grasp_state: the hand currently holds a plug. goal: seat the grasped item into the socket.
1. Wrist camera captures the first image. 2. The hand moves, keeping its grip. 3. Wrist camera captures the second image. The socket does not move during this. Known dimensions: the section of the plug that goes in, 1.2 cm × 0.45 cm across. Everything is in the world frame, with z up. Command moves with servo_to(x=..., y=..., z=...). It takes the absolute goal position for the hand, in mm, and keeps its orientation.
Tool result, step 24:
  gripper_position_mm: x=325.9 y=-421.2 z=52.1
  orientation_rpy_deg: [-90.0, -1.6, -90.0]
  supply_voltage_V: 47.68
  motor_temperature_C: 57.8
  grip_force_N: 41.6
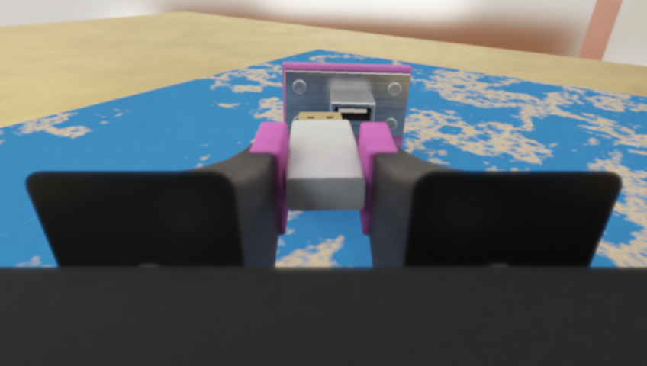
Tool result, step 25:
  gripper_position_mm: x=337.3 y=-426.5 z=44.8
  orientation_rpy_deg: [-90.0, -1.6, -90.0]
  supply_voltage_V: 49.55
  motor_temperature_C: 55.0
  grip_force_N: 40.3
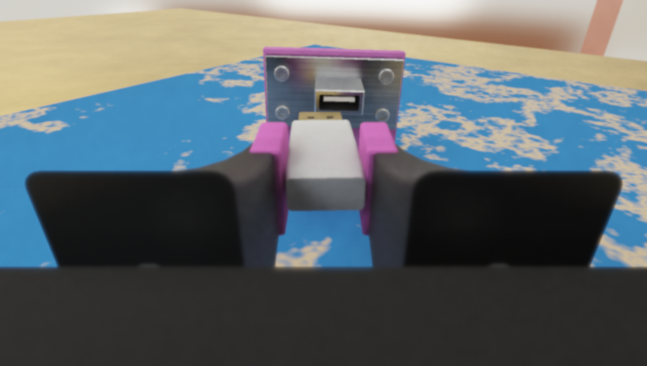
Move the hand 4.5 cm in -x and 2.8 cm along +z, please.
servo_to(x=292.3, y=-426.5, z=72.8)
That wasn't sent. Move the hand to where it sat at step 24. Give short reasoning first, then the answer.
Now at x=337.3 y=-426.5 z=44.8
Move by x=-11.4 y=5.3 z=7.3
x: 337.3 - 11.4 = 325.9
y: -426.5 + 5.3 = -421.2
z: 44.8 + 7.3 = 52.1
=> servo_to(x=325.9, y=-421.2, z=52.1)
